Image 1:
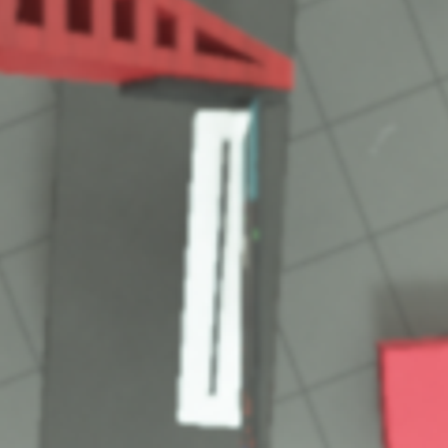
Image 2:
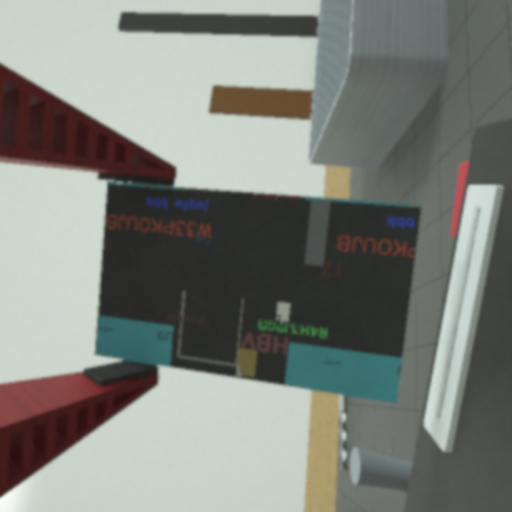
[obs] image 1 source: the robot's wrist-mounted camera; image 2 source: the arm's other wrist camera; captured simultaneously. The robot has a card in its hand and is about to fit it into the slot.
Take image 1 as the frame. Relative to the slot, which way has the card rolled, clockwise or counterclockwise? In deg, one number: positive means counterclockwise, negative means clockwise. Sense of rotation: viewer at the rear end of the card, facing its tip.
2.5
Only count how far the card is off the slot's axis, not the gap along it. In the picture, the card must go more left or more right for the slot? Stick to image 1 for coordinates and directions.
More left
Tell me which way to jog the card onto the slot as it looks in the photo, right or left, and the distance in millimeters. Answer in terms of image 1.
Left, 4.6 millimeters
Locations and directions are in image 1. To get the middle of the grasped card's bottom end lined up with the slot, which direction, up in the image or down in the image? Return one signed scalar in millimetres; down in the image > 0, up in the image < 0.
-0.3
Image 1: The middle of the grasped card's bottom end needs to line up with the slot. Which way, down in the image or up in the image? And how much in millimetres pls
Up, 0.3 mm
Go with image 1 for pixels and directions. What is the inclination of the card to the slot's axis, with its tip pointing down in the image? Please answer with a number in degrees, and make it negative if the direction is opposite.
1.6
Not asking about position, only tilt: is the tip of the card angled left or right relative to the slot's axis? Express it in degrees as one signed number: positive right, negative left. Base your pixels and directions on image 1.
-0.1
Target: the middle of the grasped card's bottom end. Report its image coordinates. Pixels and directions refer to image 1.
(241, 274)
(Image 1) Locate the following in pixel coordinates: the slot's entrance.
(219, 268)
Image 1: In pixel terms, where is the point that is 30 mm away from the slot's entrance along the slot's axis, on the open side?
(219, 282)
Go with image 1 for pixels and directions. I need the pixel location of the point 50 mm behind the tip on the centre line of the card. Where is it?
(248, 294)
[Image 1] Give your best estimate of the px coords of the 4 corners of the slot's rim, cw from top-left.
(222, 142), (231, 142), (216, 394), (207, 394)
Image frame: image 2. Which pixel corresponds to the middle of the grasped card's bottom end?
(408, 305)
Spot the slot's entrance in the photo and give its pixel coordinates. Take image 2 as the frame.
(456, 316)
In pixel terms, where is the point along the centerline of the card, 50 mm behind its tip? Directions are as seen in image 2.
(219, 283)
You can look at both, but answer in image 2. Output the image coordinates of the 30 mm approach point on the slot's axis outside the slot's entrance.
(330, 298)
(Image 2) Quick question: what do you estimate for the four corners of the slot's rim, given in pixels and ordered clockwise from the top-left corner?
(475, 210), (478, 210), (439, 417), (436, 414)
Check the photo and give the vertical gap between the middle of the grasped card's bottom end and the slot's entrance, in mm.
9.5 mm
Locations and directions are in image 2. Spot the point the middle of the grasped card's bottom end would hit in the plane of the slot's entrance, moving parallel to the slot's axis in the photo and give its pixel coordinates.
(448, 311)
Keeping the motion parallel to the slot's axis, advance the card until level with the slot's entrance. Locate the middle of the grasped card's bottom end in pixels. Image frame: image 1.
(240, 270)
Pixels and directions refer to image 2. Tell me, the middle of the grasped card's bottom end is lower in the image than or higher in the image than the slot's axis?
Higher
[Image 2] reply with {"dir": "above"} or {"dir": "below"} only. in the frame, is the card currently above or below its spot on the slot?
{"dir": "above"}
